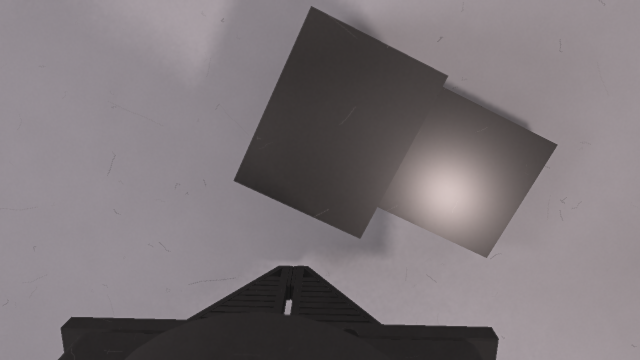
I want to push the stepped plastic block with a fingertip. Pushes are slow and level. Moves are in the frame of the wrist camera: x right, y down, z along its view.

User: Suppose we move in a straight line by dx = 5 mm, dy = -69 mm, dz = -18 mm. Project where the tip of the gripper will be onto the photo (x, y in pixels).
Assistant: [306, 68]

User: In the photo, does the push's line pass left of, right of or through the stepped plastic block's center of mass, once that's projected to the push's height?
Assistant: Left of it

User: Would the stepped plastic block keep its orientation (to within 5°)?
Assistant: No.
